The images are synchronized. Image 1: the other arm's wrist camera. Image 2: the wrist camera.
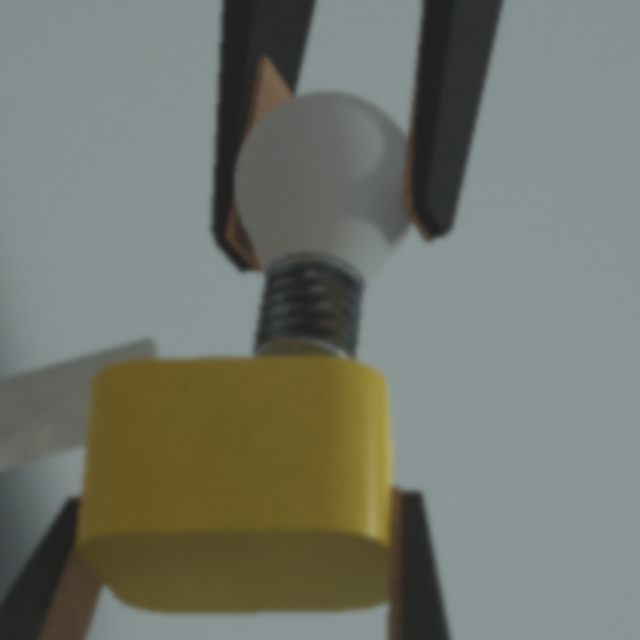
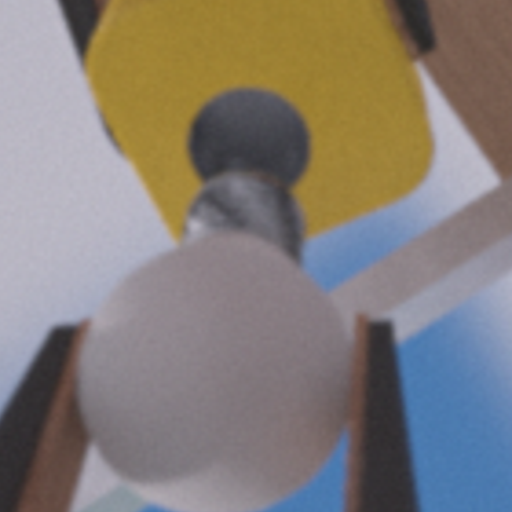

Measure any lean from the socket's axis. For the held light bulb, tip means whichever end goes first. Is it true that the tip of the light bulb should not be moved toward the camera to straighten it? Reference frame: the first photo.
Yes
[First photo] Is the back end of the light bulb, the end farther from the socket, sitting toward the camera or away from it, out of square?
Away from it
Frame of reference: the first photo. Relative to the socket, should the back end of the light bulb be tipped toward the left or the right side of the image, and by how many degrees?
Toward the left side, 6 degrees
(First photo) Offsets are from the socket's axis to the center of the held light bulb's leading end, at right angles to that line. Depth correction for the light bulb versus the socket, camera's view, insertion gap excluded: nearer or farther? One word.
nearer
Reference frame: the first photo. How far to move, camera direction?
4 mm toward the camera.
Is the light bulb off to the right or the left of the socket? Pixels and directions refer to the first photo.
It's off to the right.
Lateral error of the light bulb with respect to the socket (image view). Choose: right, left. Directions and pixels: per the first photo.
Right
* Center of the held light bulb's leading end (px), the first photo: (302, 369)
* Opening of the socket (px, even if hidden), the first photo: (280, 425)
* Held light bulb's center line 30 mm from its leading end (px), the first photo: (331, 161)
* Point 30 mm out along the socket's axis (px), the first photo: (286, 189)
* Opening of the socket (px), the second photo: (249, 146)
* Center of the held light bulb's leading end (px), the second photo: (247, 221)
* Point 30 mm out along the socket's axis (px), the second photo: (234, 273)
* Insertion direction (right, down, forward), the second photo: [-0.07, -0.42, 0.90]
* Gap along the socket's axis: 0.009 m
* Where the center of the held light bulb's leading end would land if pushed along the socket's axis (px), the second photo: (251, 187)
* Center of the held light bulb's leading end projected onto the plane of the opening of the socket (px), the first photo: (300, 440)
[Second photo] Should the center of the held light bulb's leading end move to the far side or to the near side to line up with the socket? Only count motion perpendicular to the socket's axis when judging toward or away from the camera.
Near side
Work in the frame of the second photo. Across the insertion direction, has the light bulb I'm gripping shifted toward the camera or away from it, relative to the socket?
It has shifted away from the camera.
